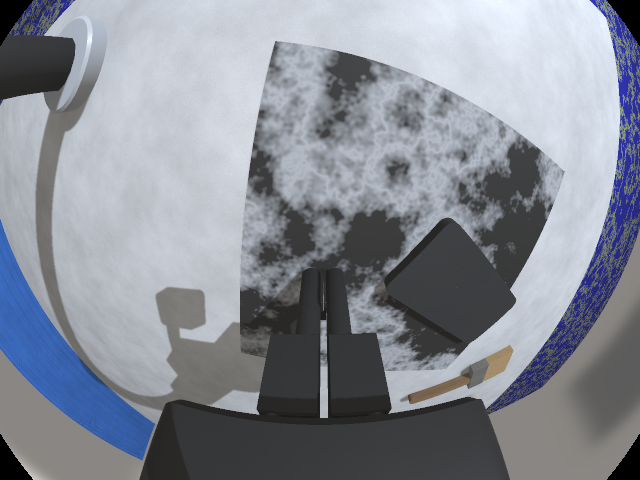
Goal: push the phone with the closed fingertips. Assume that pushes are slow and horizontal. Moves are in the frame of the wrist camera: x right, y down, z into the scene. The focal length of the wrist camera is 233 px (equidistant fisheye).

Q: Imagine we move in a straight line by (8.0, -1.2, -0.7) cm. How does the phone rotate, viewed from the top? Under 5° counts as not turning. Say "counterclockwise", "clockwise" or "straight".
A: clockwise

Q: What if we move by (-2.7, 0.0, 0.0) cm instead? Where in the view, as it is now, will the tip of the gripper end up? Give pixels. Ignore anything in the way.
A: (286, 276)
